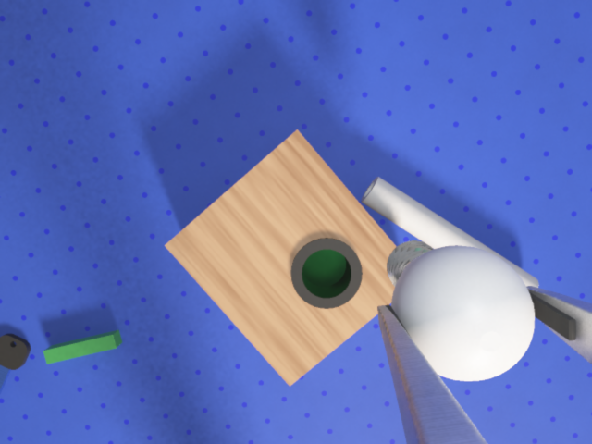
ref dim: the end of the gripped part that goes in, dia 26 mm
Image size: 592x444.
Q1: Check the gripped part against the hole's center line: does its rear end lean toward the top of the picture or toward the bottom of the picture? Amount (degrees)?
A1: 6° down

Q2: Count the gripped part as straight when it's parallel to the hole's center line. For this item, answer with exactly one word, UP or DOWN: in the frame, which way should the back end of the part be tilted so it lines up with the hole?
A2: UP

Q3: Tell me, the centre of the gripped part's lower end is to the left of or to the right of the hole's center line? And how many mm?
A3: 40.2 mm right

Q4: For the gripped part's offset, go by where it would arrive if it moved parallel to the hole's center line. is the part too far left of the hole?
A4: no

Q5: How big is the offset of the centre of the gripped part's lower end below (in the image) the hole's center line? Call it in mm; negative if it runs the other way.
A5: -8.3

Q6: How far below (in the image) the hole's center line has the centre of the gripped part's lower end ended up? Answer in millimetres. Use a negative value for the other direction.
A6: -8.3

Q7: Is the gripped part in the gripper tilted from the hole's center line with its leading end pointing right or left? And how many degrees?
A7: 1° left

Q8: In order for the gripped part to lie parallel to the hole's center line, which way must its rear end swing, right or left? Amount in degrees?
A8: 1° left
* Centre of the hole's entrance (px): [326, 273]
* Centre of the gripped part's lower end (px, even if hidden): [411, 265]
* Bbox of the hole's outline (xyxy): [301, 249, 351, 298]
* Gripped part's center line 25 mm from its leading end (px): [429, 282]
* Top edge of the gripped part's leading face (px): [412, 241]
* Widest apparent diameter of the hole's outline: 50 px
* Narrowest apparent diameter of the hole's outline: 49 px
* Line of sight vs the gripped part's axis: 24°
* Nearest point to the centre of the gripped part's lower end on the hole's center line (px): [329, 281]
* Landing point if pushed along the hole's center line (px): [401, 258]
